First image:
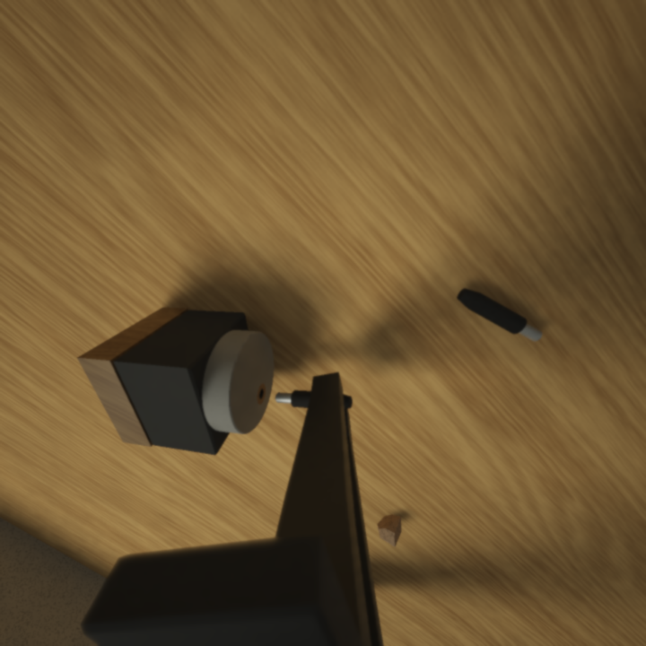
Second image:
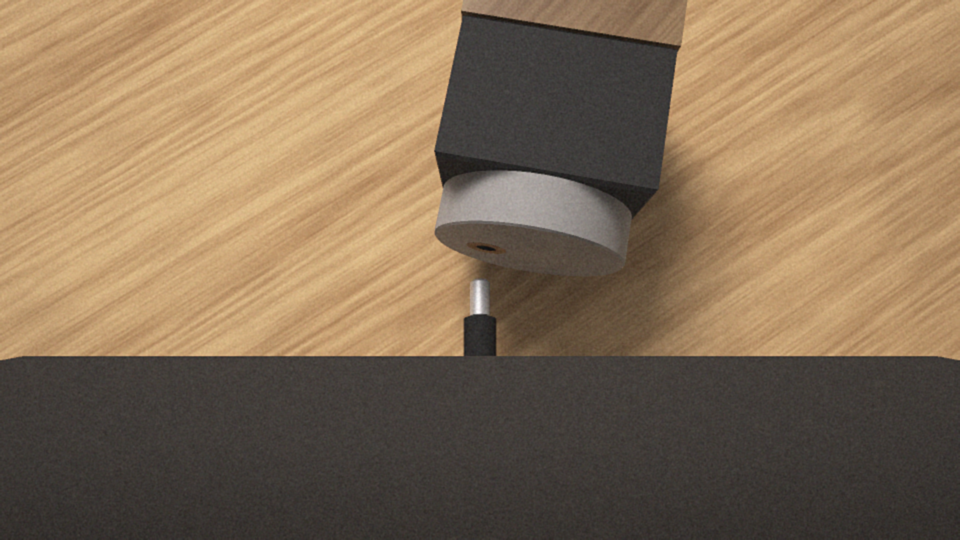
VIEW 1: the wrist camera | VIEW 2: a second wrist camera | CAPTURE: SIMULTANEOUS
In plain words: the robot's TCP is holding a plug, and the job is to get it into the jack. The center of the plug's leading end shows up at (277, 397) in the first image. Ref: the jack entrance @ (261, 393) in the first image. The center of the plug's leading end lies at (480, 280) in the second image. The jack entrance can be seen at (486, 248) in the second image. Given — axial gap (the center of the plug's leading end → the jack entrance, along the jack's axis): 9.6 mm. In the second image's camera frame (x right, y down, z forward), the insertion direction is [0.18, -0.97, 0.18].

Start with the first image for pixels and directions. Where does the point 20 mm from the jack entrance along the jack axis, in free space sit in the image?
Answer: (295, 397)

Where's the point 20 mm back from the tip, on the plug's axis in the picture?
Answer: (309, 399)

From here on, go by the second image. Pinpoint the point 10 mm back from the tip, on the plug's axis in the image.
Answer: (480, 315)

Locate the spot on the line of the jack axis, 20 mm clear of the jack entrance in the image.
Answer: (473, 317)

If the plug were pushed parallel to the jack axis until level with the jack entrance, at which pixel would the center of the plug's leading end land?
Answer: (486, 247)

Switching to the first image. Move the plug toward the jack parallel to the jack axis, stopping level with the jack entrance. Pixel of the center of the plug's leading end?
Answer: (260, 395)

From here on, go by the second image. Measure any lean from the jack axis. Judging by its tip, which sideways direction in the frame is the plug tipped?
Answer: Left

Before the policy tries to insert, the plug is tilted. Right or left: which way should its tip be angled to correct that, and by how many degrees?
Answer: Right, 10.2 degrees

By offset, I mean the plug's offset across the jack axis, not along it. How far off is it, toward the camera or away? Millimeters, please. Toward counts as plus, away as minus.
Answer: +1.3 mm

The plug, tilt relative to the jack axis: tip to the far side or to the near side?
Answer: far side

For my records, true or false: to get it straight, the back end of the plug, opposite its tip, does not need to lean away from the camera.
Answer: False
